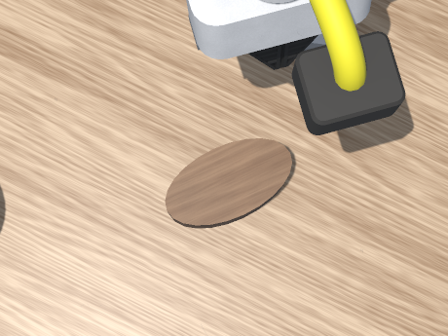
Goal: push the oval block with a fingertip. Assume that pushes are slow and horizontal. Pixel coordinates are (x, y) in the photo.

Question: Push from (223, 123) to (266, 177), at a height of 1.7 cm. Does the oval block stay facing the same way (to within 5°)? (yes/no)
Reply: no
